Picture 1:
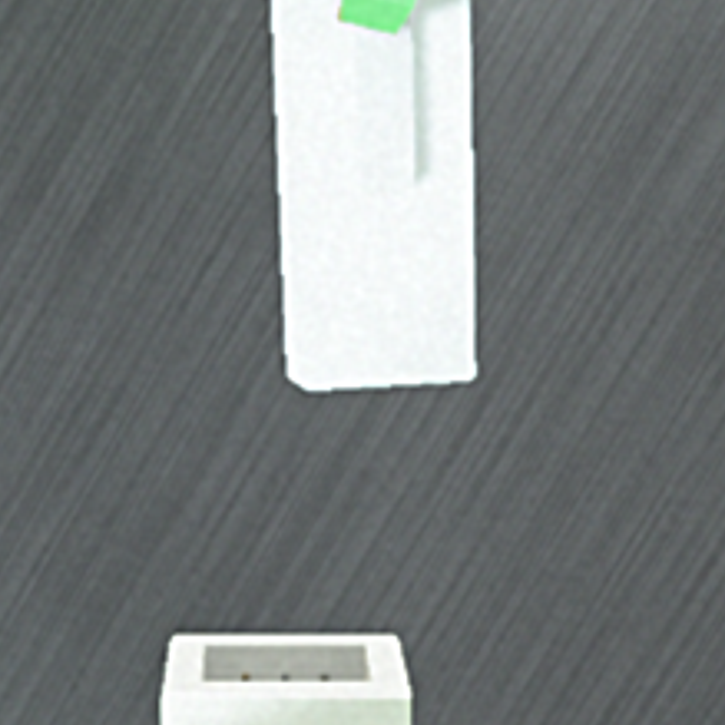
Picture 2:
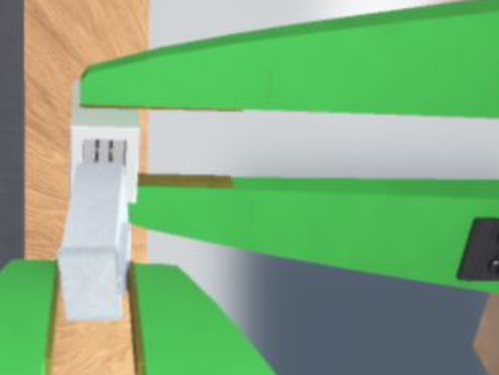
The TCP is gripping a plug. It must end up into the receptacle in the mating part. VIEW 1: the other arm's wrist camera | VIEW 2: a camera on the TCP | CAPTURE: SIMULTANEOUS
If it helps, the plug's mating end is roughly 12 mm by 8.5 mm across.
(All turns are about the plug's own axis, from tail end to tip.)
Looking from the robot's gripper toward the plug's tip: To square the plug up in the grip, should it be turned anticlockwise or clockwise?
Clockwise

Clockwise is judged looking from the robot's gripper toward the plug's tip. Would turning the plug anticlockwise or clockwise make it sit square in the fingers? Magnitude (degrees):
Clockwise, 7 degrees

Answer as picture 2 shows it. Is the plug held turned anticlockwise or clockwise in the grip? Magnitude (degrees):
Anticlockwise, 7 degrees
